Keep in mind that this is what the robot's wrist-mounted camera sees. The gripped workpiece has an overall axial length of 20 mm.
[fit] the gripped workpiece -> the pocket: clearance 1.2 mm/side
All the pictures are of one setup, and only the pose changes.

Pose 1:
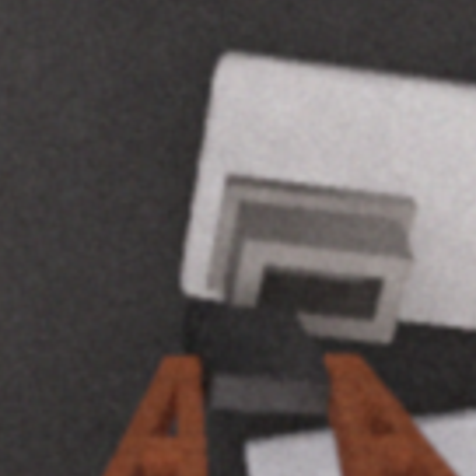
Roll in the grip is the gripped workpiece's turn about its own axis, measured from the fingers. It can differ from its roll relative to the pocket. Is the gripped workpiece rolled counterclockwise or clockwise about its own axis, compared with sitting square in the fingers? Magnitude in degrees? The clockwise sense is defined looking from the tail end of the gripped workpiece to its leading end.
8 degrees clockwise

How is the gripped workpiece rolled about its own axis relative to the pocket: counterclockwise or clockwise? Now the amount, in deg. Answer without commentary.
0 degrees

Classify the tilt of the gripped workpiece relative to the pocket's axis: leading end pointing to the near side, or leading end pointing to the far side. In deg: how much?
6 degrees to the far side

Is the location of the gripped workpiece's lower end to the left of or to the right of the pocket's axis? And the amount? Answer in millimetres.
11.6 mm left

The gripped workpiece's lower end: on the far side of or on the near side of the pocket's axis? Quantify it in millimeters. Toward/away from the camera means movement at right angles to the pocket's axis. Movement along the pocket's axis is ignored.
4.0 mm to the near side
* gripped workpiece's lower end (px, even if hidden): (236, 321)

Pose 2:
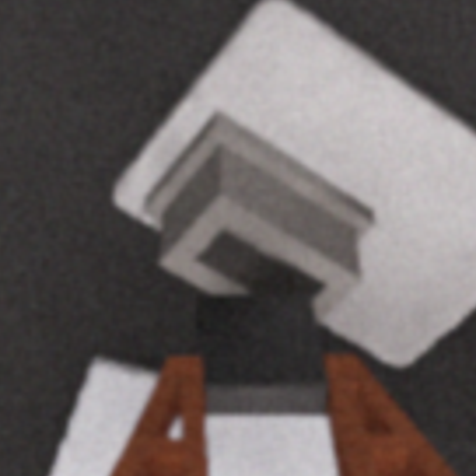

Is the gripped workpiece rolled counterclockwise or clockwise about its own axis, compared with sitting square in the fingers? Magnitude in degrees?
0 degrees

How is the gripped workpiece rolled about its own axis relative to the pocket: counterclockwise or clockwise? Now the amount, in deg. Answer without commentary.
34 degrees counterclockwise

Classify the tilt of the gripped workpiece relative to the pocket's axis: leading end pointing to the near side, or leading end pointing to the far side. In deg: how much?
8 degrees to the far side

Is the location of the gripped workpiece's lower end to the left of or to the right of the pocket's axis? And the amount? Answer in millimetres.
1.3 mm left

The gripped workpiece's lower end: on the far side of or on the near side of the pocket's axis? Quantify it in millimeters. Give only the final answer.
1.2 mm to the far side
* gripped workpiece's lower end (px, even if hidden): (253, 308)

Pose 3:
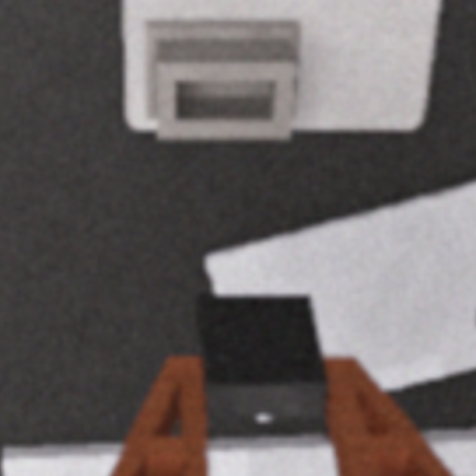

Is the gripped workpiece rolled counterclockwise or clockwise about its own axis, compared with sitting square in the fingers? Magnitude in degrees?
0 degrees

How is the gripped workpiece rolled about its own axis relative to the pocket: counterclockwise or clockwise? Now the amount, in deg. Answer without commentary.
0 degrees

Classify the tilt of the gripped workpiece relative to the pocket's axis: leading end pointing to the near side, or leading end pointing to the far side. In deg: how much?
0 degrees

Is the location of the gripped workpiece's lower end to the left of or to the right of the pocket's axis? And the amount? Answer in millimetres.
0.0 mm

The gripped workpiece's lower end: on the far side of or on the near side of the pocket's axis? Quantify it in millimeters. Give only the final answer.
0.0 mm
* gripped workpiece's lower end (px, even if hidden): (253, 308)

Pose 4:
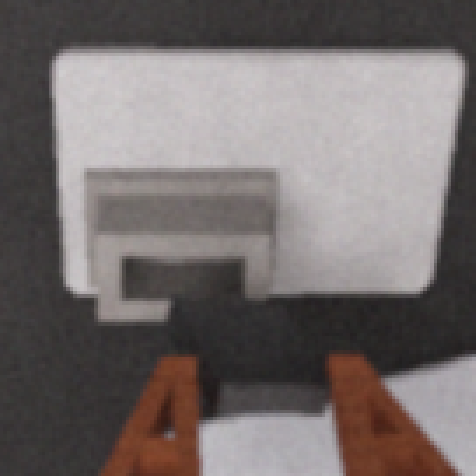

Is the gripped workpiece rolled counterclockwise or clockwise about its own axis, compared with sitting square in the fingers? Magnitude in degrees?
13 degrees clockwise

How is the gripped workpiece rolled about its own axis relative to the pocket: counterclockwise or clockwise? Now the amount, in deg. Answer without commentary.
13 degrees clockwise

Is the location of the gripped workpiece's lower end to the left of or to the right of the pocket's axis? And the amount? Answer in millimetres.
4.5 mm right

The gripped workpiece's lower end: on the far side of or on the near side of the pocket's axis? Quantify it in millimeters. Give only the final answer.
1.1 mm to the near side
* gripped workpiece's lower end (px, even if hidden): (219, 311)

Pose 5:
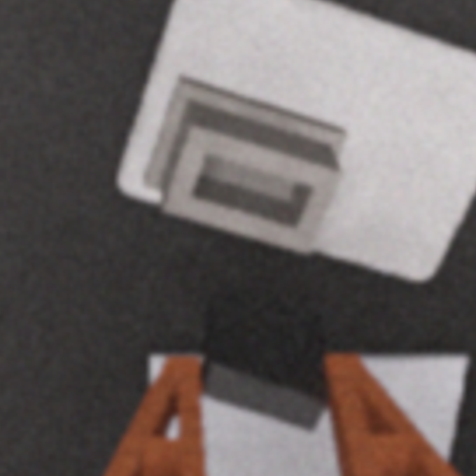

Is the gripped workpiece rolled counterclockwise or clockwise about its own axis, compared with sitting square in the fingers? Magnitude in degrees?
19 degrees clockwise

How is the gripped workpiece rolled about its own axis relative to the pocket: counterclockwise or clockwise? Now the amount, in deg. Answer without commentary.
1 degree clockwise

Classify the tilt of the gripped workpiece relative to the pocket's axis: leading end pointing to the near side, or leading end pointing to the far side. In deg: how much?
0 degrees

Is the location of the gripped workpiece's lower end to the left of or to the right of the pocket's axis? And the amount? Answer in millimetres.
2.1 mm left

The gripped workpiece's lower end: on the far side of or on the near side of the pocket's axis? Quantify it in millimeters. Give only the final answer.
3.9 mm to the far side
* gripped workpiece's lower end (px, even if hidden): (264, 311)

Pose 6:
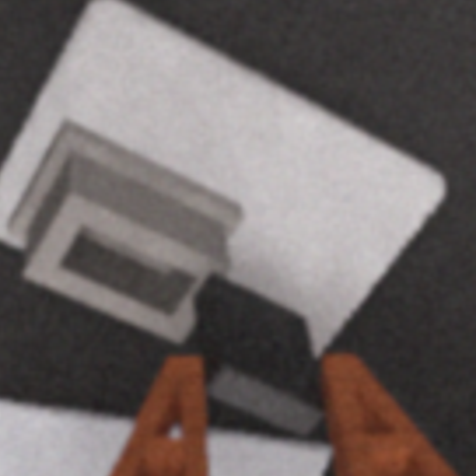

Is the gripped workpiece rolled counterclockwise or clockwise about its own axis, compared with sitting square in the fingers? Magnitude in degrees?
30 degrees clockwise

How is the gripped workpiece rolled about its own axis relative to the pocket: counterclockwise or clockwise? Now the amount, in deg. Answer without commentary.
1 degree clockwise

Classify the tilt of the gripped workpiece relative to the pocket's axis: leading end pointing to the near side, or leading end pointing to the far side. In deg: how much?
0 degrees

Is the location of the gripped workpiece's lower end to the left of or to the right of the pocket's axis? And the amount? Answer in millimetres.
15.1 mm right

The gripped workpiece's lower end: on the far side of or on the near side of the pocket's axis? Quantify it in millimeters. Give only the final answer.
4.6 mm to the far side
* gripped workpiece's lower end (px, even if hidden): (249, 305)
